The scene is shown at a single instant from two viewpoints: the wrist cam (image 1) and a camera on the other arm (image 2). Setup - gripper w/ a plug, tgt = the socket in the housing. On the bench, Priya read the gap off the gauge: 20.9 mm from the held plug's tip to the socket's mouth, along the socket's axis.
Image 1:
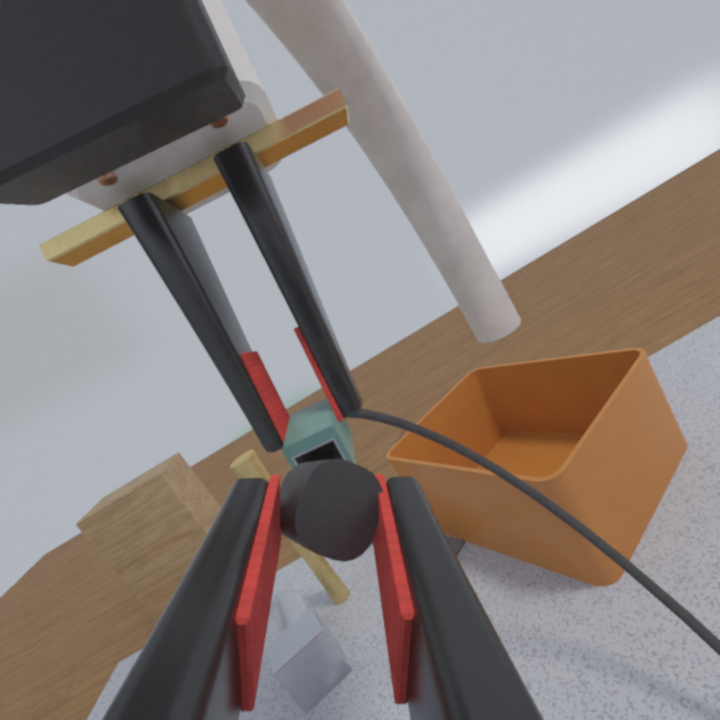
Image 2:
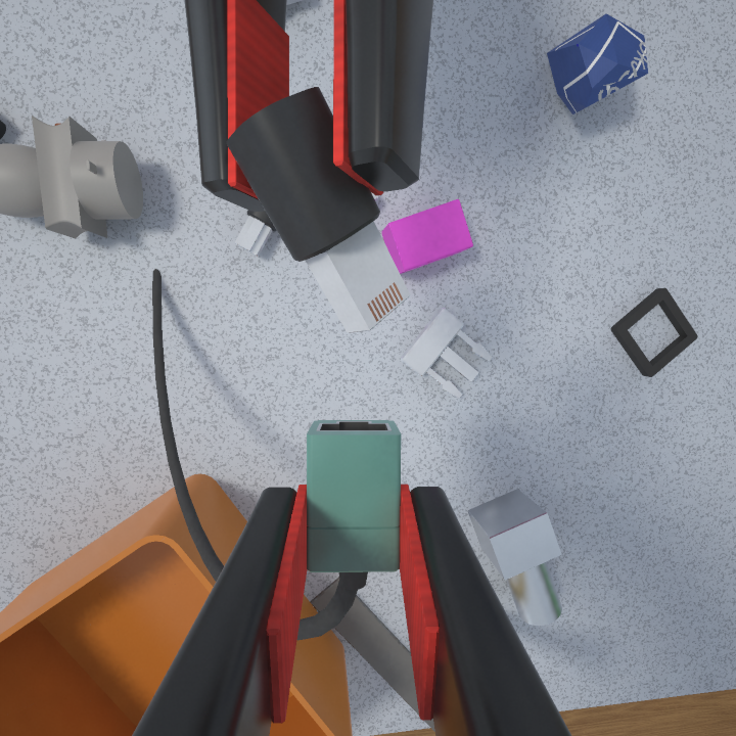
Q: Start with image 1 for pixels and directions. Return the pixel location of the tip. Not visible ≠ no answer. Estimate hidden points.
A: [294, 499]
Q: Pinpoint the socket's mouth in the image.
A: [319, 459]
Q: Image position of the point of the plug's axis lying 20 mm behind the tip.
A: [316, 504]
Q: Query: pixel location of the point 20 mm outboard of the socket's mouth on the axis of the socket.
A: [317, 500]
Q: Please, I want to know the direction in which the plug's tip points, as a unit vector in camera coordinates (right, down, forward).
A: [-0.36, 0.25, 0.90]
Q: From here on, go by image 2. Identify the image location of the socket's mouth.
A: [354, 427]
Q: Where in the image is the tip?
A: [379, 314]
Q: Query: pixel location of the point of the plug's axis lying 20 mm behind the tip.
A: [323, 210]
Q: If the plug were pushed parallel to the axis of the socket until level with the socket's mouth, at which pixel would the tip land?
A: [378, 430]
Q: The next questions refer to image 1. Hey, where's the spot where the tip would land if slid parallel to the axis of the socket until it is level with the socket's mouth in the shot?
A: [300, 456]
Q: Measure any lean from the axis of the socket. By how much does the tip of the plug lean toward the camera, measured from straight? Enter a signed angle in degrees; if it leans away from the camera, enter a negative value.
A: -32°
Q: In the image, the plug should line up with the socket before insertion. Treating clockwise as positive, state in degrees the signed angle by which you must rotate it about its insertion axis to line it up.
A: +37°
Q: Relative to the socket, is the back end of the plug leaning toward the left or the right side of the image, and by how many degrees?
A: Toward the right side, 14 degrees
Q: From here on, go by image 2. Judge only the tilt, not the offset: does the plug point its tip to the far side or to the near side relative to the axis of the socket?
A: far side
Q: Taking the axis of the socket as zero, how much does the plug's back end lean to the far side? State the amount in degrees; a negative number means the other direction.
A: -21
